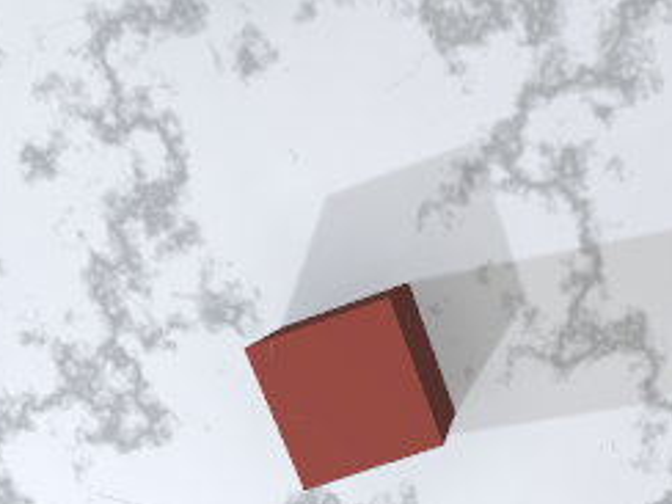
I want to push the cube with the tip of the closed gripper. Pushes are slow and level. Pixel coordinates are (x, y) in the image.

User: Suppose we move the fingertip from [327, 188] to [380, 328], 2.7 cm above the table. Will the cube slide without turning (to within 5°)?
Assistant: No.
